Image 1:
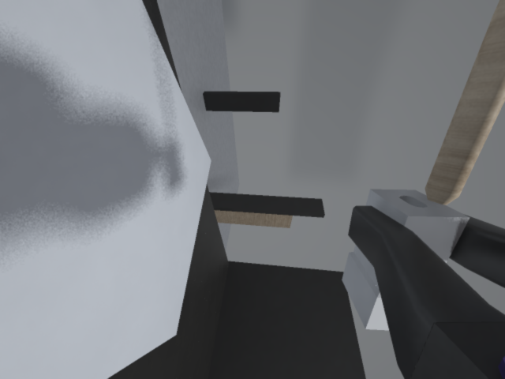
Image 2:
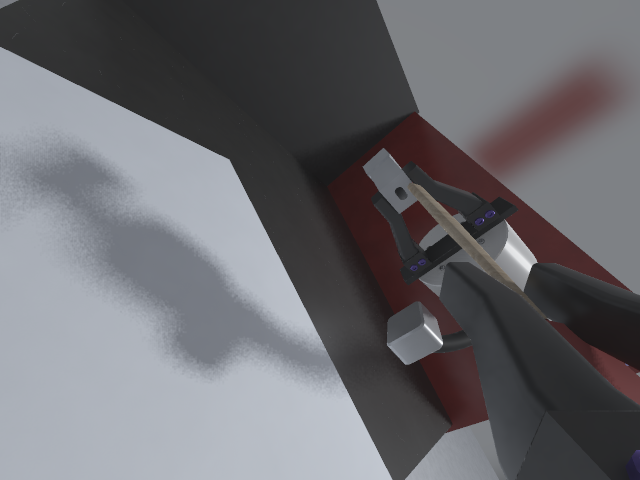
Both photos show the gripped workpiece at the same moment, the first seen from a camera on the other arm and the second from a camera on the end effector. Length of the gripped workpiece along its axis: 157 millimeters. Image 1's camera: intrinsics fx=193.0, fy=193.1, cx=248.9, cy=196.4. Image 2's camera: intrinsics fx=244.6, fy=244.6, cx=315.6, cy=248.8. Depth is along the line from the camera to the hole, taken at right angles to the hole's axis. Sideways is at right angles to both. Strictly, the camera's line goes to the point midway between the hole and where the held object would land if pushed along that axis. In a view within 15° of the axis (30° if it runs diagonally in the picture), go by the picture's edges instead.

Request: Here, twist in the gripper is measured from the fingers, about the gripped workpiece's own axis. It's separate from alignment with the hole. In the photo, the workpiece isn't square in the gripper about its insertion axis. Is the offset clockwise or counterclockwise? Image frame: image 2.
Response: Clockwise

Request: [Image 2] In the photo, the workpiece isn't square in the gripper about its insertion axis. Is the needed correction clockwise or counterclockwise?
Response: Counterclockwise

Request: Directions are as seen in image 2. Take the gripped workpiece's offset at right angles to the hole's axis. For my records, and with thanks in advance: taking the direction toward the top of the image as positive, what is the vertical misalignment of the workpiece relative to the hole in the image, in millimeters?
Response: +6.0 mm

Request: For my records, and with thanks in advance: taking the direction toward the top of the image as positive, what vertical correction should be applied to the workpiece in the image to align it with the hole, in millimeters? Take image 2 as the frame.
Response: -6.0 mm

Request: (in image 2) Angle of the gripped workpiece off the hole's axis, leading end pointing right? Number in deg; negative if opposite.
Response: 0

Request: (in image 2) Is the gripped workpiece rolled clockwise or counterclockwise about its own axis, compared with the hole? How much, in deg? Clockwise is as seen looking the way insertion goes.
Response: Counterclockwise, 29 degrees

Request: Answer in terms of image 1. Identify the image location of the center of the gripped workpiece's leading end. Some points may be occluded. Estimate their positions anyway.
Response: (436, 201)

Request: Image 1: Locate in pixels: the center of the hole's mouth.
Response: (412, 201)

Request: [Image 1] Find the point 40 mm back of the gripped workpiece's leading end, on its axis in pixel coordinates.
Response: (487, 85)

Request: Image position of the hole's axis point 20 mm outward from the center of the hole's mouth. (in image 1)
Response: (430, 150)

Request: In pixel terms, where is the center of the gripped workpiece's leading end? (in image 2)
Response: (412, 185)

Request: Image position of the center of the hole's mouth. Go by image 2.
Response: (401, 193)

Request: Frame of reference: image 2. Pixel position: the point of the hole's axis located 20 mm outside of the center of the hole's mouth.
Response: (410, 205)

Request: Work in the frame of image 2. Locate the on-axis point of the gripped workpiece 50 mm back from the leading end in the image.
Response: (444, 218)

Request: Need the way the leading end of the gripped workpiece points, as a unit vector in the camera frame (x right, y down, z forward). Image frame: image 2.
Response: [-0.01, -0.57, 0.82]

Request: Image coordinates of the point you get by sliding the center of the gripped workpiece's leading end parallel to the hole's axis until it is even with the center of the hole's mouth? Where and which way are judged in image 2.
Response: (412, 185)

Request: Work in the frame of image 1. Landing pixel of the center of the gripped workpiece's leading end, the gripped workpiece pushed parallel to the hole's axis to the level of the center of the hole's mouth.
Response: (436, 202)
